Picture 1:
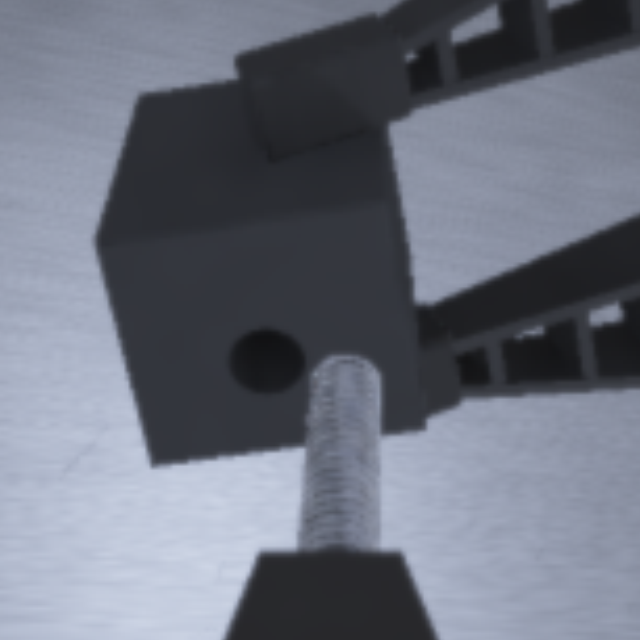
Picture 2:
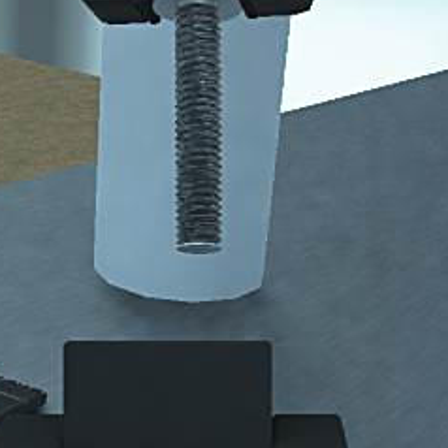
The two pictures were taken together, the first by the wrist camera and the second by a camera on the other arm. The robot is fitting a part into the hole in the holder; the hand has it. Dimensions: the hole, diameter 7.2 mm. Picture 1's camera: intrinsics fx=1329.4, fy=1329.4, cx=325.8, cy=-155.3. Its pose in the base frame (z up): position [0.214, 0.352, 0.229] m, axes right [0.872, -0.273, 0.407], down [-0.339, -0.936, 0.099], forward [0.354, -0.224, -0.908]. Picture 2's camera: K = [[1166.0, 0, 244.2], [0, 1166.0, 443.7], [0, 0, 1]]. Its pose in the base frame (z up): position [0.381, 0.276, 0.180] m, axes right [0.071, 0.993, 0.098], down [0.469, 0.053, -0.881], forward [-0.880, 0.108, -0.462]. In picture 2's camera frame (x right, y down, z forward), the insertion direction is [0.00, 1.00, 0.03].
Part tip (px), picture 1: (346, 382)
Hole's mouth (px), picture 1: (266, 361)
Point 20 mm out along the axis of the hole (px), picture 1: (253, 530)
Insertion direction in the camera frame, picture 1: [0.01, -0.29, 0.96]
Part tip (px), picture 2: (199, 250)
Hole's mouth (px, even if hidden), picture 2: (157, 347)
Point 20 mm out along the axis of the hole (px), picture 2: (157, 196)
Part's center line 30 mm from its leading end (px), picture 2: (197, 12)
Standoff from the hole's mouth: 11.7 mm
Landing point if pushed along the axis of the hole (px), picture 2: (199, 343)
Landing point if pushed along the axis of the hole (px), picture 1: (345, 295)
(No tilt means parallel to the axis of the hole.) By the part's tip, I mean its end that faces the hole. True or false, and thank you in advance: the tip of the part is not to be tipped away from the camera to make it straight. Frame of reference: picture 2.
False
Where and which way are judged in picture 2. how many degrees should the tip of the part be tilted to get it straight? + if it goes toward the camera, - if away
-2°
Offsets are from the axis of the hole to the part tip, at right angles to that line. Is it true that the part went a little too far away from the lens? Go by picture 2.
No
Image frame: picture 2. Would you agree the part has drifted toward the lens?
Yes
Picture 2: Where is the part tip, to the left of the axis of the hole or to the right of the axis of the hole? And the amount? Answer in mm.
Right, 5.4 mm
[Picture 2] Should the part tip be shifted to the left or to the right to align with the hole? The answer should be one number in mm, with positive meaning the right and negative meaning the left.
-5.4
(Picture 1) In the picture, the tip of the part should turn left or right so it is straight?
left
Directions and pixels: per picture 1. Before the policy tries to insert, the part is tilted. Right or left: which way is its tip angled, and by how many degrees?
Right, 2 degrees
